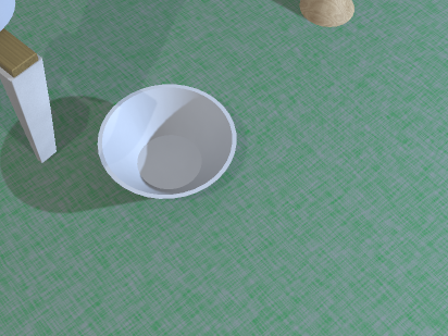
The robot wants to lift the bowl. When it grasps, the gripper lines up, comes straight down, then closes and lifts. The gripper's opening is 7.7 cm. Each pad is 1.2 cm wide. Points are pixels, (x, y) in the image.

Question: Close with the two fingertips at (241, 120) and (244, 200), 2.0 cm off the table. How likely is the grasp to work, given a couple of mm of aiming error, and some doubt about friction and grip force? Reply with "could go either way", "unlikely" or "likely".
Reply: unlikely
